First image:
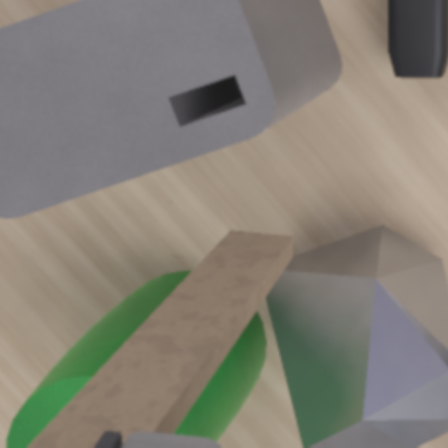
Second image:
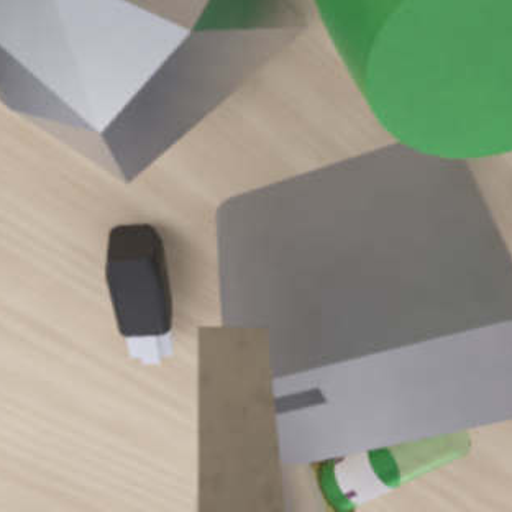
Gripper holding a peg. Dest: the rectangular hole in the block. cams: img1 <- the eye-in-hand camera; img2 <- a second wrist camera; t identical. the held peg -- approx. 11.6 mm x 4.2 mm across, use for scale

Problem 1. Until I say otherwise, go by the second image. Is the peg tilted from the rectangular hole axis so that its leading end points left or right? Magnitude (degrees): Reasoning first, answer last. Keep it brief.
Leading end at (231, 333)
20 mm back along its center line: (237, 447)
If it were straight, that would be at (239, 450)
The difference has a component of 1.9 px left
At about 6.82 px/mm, that's 1.9 / 6.82 = 0.3 mm
Its rear end leans asin(0.3 / 20) = 1° that way, so its leading end points right
Answer: right, 1°
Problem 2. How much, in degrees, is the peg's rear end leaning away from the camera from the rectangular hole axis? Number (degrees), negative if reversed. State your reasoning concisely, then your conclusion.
If it were straight, the peg would be seen about 56° from end-on
It's seen about 53° from end-on
Its rear end leans 56 - 53 = 3° towards the camera, so its leading end points away from the camera
Answer: -3
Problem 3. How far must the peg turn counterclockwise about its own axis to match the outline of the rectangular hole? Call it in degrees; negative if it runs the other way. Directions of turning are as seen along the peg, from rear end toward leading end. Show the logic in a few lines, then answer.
Across its leading end, its midline runs from (197, 333) to (266, 334)
Matched to the rectangular hole, that would run from (200, 342) to (263, 324)
So it's rolled about 25° clockwise
Answer: +25
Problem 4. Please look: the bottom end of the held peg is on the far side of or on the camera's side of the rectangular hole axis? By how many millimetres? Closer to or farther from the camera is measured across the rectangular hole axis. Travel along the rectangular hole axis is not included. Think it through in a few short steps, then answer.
The second image: leading end at (231, 333), rectangular hole at (290, 402)
The first image: leading end at (262, 243), rectangular hole at (207, 100)
Let g be the gap along the axis, d the offset away from the second image's camera, and s the offset to the right in the second image
s ≈ -9.2 mm
In the second image it looks -11.6 mm out along the axis: 0.87 g + 0.49 d + 0.02 s = -11.6
In the first image it looks 28.1 mm across the axis (down is positive): -0.93 d - 0.38 s = 28.1
Solving: g = 1.8 mm, d = -26.5 mm
Answer: camera's side, 26.5 mm
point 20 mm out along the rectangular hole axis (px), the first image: (153, 124)
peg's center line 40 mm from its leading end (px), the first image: (160, 370)
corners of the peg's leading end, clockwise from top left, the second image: (197, 325), (267, 326), (265, 342), (197, 340)
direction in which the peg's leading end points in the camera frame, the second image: [0.02, -0.59, 0.81]
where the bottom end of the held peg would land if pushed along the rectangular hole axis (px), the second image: (231, 324)
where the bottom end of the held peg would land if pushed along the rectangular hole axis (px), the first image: (265, 239)
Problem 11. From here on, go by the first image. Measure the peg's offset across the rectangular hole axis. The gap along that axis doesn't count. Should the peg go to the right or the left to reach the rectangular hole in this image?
The left
